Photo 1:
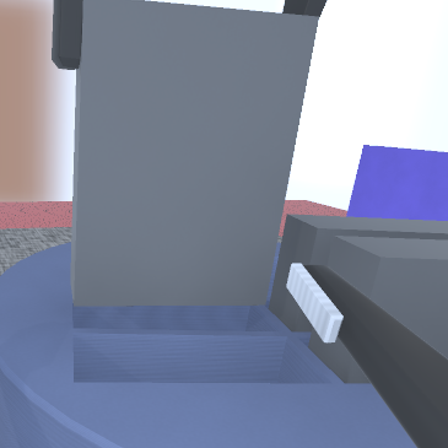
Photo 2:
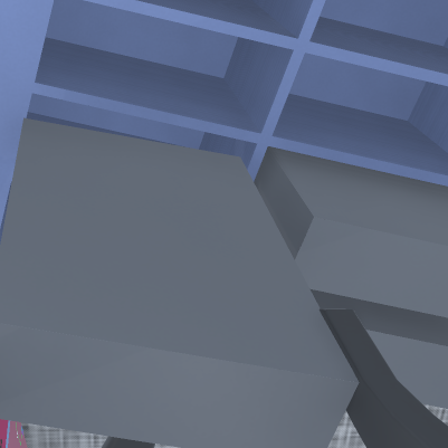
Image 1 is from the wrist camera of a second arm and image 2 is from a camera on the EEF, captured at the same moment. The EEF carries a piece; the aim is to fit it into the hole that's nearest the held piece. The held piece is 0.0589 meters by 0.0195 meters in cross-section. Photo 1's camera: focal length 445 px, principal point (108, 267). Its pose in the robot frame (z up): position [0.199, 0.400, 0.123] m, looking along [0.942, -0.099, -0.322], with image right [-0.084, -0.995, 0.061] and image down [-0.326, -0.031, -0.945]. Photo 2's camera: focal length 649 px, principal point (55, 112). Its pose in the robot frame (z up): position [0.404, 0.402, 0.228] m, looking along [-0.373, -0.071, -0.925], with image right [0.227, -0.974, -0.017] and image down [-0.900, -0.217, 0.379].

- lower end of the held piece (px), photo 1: (164, 293)
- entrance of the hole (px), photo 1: (171, 312)
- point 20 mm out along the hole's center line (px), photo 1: (177, 254)
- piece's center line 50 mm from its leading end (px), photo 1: (181, 129)
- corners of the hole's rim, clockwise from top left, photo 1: (72, 295), (251, 300), (282, 331), (72, 328)
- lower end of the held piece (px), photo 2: (124, 169)
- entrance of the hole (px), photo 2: (133, 157)
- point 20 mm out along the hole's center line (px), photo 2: (141, 192)
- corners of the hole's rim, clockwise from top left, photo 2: (32, 93), (257, 143), (228, 218), (13, 171)
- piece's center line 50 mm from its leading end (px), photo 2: (142, 285)
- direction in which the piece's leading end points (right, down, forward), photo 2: [0.03, -0.39, 0.92]
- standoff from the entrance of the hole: 7.1 mm
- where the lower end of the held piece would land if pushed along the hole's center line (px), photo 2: (122, 157)
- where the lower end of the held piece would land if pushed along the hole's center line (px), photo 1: (162, 313)
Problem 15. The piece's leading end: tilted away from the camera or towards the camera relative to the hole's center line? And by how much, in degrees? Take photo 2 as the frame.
0°
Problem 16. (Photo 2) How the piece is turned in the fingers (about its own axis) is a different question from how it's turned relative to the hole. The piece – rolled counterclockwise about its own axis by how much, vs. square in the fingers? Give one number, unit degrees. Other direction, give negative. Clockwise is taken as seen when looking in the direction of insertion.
-10
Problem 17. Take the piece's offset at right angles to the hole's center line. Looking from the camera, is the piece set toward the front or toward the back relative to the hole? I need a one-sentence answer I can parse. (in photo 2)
It is set toward the front.
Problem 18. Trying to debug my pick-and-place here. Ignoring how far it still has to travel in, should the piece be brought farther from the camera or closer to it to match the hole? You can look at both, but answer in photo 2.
Farther
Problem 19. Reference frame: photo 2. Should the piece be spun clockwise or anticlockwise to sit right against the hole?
clockwise
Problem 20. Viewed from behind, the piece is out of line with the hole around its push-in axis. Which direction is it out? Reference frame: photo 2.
Counterclockwise
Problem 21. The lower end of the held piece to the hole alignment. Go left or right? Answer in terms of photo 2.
right
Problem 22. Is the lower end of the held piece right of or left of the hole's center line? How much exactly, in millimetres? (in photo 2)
left, 3.1 mm
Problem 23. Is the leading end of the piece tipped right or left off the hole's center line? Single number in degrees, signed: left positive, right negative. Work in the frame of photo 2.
-1
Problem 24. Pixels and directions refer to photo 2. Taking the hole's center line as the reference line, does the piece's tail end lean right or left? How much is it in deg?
left, 1°
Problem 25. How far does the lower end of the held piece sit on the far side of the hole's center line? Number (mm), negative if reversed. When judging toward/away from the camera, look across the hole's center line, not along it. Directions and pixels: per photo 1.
-1.5
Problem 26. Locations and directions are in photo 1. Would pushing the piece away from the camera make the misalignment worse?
No
